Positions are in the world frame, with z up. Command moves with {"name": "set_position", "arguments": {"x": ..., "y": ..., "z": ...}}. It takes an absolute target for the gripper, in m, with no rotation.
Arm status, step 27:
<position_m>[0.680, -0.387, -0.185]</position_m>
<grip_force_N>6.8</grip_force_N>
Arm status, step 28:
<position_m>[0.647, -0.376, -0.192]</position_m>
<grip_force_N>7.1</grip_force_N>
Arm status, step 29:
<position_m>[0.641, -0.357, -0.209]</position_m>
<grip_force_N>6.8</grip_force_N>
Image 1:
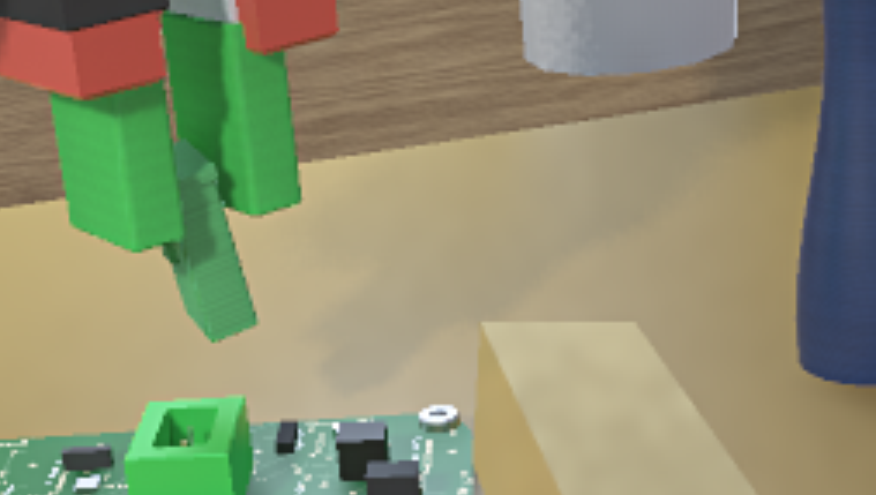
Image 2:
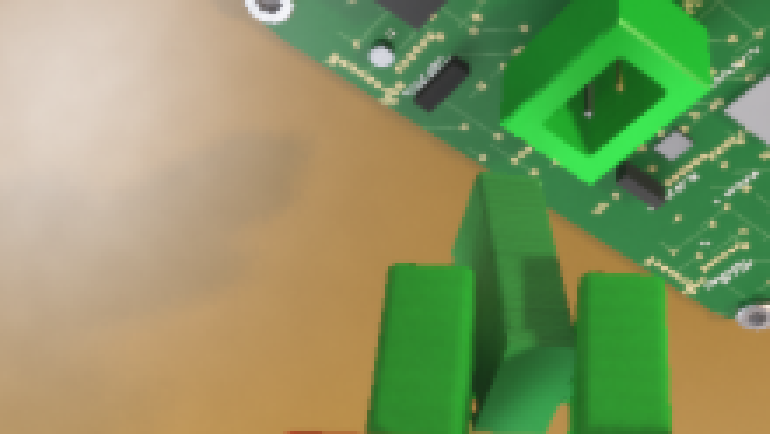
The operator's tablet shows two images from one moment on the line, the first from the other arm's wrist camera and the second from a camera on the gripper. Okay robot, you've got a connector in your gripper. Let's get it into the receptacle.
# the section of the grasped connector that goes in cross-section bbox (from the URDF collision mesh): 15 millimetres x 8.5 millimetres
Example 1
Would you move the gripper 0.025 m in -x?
{"name": "set_position", "arguments": {"x": 0.616, "y": -0.357, "z": -0.209}}
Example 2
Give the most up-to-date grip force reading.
6.8 N
